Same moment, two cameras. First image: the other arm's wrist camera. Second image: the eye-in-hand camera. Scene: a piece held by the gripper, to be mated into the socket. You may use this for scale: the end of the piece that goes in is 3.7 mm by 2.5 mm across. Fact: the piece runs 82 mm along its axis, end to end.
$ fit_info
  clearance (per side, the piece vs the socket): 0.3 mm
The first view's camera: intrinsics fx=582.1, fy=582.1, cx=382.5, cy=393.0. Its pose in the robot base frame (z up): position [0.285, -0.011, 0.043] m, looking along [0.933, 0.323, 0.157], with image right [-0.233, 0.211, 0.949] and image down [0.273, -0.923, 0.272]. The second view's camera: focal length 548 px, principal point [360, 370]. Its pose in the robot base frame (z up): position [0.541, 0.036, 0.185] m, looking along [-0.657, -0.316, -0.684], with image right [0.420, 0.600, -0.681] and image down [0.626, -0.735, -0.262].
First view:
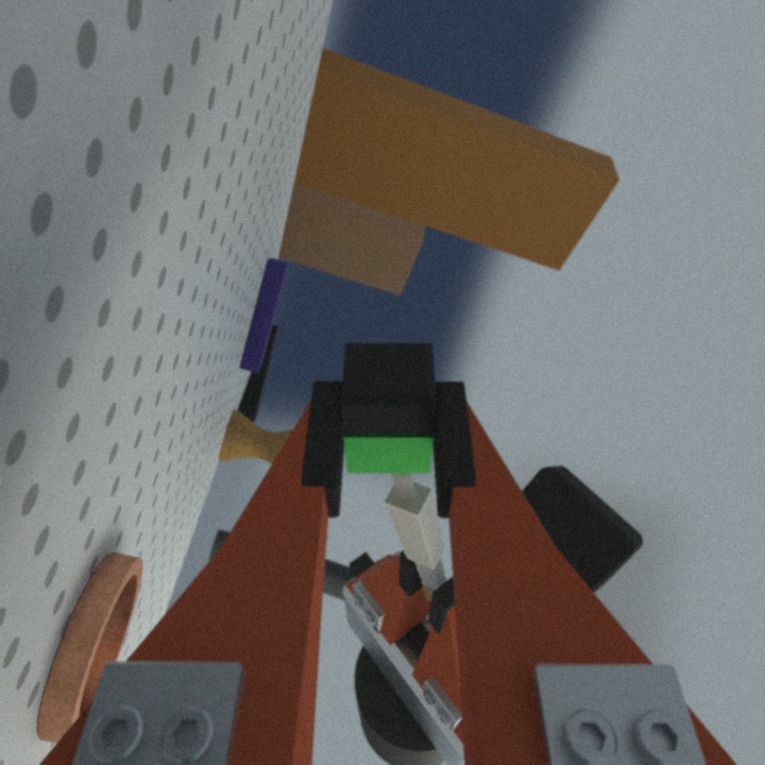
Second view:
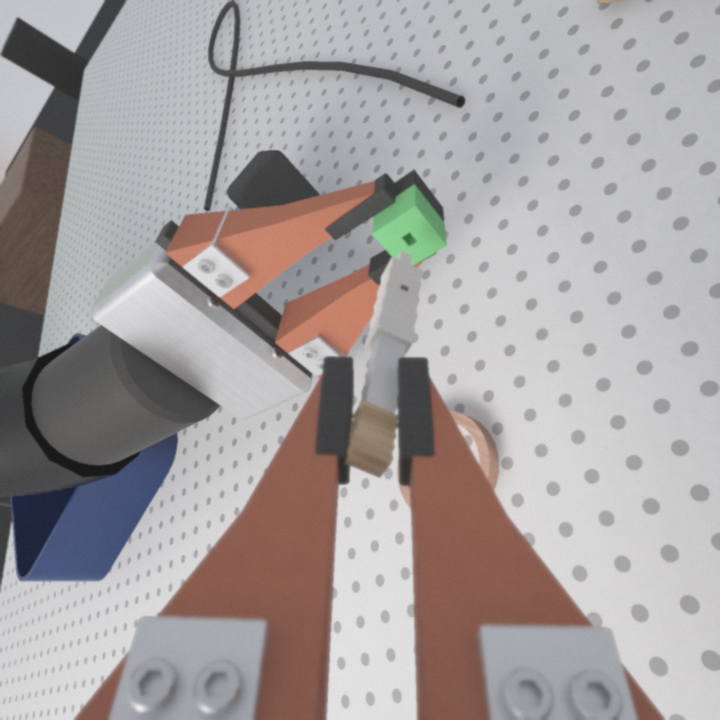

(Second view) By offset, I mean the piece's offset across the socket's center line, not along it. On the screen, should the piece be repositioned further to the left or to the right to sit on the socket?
It should be repositioned further to the right.
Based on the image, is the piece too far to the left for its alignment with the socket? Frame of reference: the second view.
Yes
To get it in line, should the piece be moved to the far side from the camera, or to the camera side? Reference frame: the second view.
To the far side from the camera, 2 mm.
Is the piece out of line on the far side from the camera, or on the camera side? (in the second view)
On the camera side, 2 mm.
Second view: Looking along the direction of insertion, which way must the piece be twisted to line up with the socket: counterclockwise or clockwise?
clockwise
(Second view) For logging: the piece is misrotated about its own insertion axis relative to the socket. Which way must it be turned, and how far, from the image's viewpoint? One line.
clockwise 28 degrees
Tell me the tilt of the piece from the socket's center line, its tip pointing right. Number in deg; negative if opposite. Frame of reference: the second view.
+5
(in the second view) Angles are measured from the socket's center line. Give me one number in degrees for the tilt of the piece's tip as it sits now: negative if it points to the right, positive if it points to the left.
-5°
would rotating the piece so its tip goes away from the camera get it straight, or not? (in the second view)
no
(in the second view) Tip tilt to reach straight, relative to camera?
9° toward the camera.
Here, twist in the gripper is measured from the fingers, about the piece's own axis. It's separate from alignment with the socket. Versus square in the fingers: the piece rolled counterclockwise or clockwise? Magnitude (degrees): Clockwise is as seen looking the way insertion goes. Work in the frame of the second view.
clockwise, 25°
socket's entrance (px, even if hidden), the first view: [388, 442]
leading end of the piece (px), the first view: [400, 471]
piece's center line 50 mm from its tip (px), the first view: [427, 558]
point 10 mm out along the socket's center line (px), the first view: [388, 467]
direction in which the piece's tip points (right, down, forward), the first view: [-0.19, -0.63, -0.75]
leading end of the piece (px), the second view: [405, 256]
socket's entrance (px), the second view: [409, 239]
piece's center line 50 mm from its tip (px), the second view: [386, 356]
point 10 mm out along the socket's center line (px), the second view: [409, 258]
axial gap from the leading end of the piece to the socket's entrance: 12 mm
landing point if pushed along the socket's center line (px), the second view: [405, 233]
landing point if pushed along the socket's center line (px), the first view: [401, 441]
